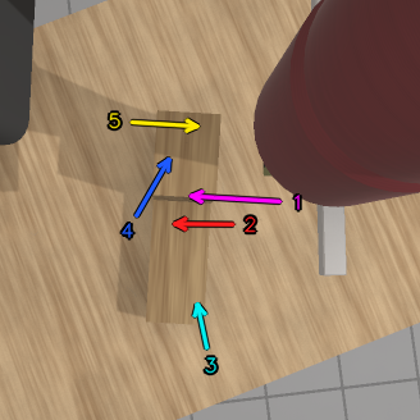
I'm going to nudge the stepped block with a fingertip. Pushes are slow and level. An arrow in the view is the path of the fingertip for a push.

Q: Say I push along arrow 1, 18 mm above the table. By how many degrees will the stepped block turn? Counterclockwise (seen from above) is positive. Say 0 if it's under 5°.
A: 0
